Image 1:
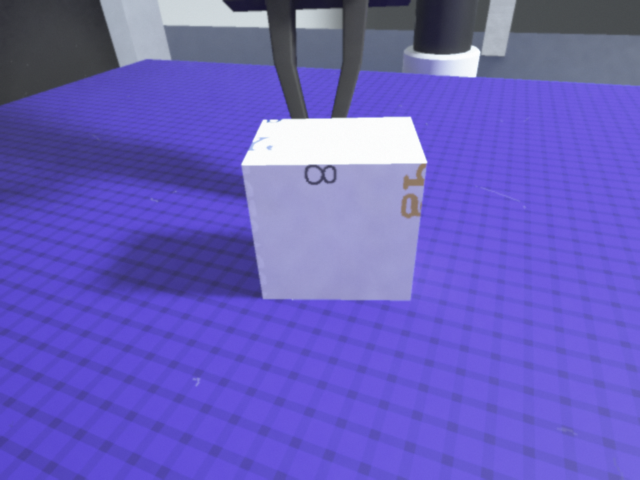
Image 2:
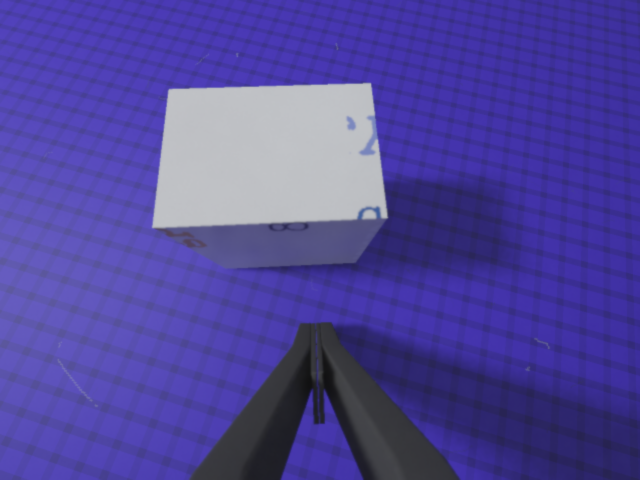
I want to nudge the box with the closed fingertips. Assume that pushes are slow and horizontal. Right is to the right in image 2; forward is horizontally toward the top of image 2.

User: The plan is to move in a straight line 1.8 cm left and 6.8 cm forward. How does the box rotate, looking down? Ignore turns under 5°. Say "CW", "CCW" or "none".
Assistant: none
